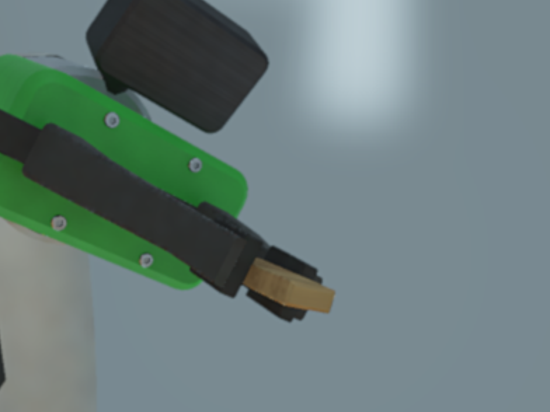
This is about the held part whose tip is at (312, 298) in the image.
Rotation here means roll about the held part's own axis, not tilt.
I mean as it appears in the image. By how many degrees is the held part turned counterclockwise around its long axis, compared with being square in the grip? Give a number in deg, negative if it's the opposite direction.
11
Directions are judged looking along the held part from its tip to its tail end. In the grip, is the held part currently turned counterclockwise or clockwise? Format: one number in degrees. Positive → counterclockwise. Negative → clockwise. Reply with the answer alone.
11
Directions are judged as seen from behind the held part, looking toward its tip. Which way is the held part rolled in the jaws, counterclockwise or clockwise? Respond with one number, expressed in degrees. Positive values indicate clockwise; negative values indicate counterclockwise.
11
